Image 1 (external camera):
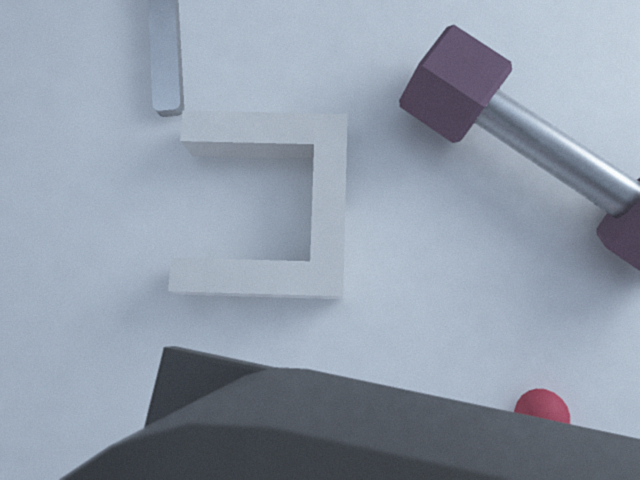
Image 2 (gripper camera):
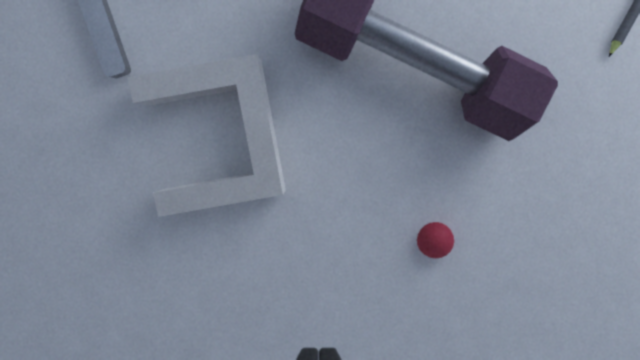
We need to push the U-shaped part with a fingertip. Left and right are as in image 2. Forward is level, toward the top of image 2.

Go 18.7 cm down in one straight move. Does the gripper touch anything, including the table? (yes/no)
no
